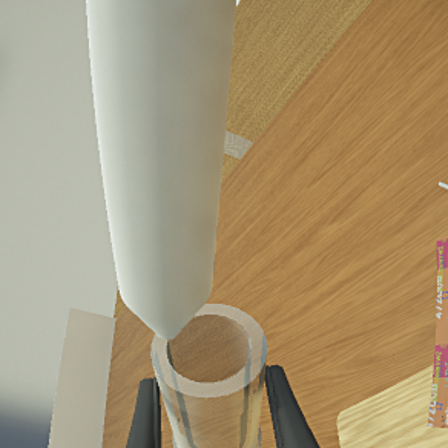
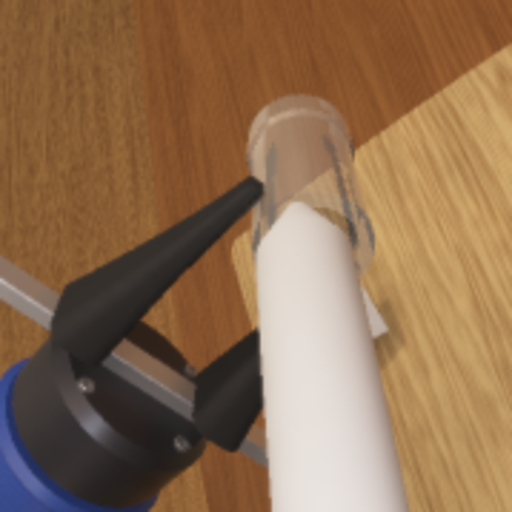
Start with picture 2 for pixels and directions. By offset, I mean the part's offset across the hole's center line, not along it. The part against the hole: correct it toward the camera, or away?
away
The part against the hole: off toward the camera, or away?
toward the camera
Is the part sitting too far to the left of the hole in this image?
Yes
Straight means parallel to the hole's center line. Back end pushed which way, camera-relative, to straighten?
Toward the camera.
